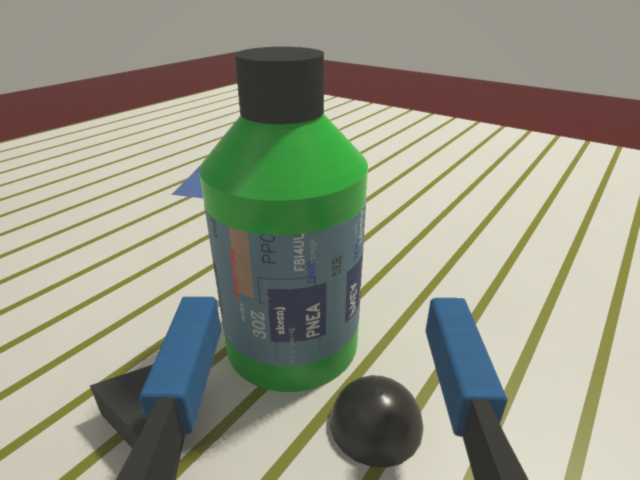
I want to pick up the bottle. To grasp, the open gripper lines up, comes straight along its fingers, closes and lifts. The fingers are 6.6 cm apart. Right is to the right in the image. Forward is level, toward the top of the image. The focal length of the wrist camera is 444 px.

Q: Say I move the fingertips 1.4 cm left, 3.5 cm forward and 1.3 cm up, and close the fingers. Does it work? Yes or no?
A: Yes

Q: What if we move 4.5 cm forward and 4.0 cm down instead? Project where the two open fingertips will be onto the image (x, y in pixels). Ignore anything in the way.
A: [249, 315] and [395, 316]

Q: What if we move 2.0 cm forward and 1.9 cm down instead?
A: [235, 318] and [409, 319]
